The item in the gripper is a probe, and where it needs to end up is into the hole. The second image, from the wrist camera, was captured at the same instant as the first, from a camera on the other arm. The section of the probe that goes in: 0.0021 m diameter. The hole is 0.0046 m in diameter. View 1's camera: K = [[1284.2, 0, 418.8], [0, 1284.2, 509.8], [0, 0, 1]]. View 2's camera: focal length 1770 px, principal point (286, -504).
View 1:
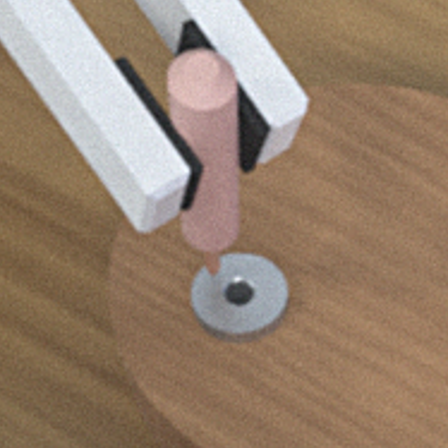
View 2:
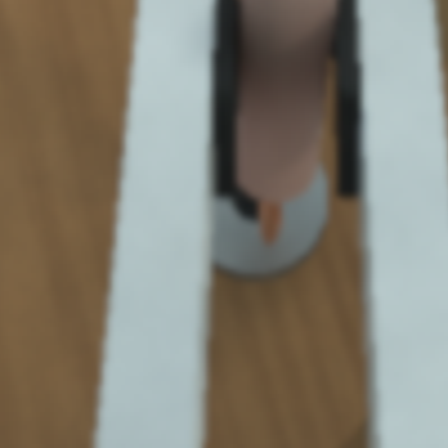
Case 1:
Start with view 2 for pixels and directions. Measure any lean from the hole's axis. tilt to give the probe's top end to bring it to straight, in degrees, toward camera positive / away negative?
+11°
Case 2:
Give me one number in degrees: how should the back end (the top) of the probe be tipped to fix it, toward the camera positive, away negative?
+11°
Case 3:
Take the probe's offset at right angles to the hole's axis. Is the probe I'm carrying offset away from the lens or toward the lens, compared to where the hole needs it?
It's offset toward the lens.
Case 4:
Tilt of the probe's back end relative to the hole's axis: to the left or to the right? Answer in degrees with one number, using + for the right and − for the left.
3
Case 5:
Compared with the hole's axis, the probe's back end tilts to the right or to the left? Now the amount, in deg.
3° right
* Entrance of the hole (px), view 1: (239, 292)
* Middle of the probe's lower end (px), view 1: (213, 276)
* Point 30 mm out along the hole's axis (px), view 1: (219, 157)
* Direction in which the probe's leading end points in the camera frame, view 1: [-0.13, 0.27, 0.95]
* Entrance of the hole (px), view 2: (255, 196)
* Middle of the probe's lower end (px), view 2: (268, 245)
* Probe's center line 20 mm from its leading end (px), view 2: (277, 139)
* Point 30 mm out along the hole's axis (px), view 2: (250, 88)
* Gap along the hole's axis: 0 mm
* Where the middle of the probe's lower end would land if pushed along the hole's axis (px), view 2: (268, 246)
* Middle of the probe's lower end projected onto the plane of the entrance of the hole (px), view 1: (213, 276)
